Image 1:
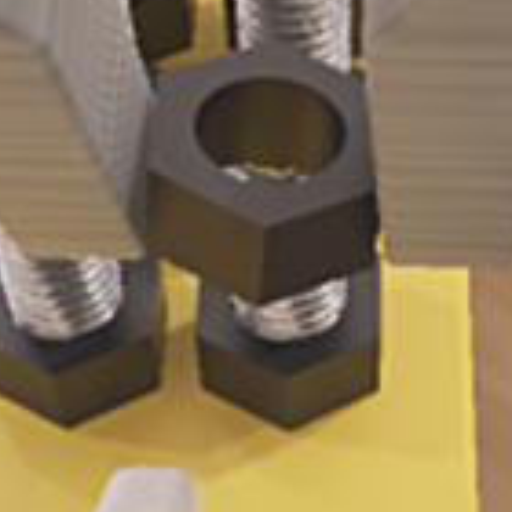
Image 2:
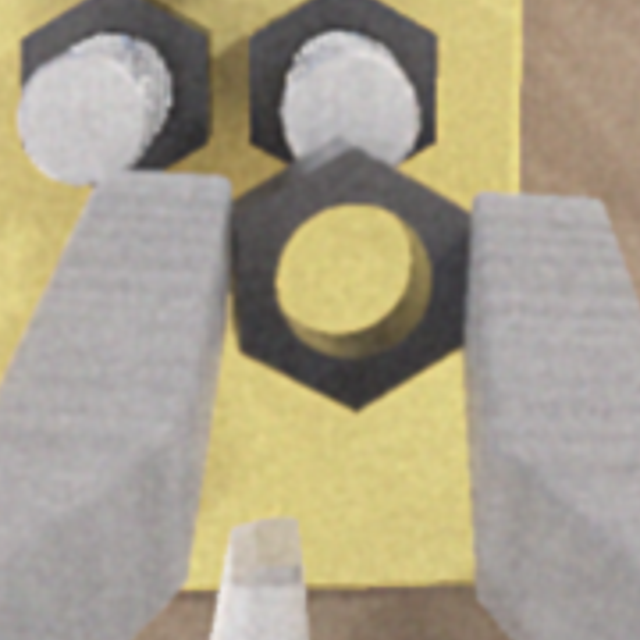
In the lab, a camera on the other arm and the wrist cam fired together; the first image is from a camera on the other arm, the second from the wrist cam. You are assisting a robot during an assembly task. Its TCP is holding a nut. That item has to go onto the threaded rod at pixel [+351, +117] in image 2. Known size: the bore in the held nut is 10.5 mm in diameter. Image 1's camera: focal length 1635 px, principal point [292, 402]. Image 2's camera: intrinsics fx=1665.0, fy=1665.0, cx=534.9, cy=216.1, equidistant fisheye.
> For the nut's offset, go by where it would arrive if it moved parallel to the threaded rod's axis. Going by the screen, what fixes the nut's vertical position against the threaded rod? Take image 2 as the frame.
Bring it higher
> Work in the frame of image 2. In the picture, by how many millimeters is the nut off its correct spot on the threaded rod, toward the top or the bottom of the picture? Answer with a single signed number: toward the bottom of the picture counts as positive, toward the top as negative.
+10.4 mm
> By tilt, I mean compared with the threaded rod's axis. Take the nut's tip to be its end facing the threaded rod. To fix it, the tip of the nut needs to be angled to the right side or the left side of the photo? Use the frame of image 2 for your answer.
It needs to be angled to the right side.
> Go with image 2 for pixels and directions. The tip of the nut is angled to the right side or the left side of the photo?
It is angled to the left side.
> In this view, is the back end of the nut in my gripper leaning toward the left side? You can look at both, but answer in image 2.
No
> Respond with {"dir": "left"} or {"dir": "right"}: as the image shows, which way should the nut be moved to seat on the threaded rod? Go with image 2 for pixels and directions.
{"dir": "right"}
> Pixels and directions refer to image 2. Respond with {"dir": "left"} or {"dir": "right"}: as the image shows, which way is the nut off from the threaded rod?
{"dir": "left"}
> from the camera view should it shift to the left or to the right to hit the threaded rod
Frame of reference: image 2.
to the right
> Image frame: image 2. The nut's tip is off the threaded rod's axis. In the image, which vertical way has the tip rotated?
Down
